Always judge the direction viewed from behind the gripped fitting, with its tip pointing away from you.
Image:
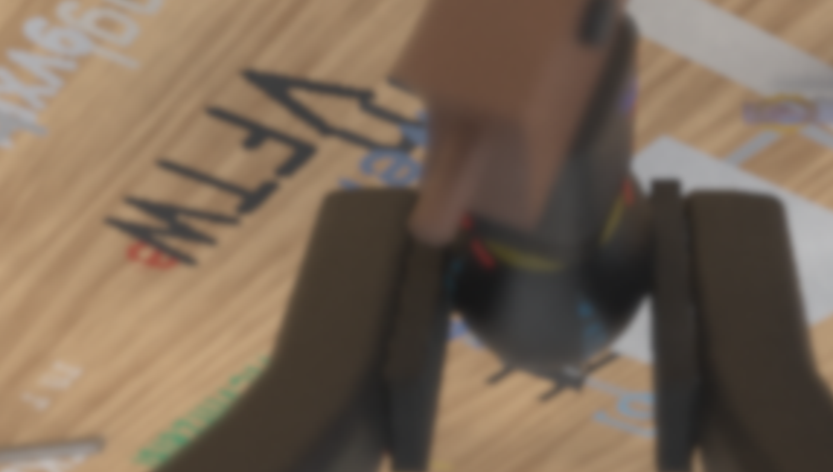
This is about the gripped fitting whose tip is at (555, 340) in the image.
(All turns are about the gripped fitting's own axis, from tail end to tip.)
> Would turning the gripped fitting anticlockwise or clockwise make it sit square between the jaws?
anticlockwise

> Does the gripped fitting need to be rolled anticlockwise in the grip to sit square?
yes
